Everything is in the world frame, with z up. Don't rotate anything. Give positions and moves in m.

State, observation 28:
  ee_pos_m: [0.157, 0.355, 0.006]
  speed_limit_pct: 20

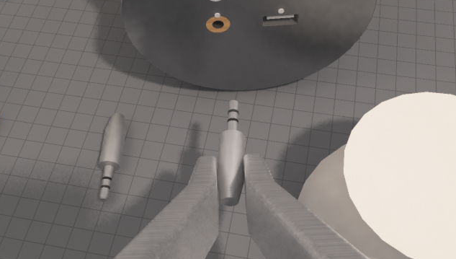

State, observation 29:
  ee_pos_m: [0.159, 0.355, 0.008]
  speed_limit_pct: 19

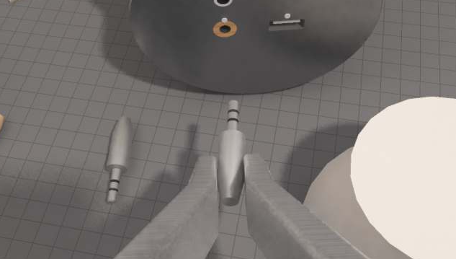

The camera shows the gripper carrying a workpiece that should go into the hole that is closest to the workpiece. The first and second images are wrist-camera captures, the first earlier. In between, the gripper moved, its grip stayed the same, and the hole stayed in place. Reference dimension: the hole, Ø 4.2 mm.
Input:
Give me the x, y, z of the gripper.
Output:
[0.159, 0.355, 0.008]

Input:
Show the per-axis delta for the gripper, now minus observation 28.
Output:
[0.002, 0.000, 0.002]

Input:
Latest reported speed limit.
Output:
19%
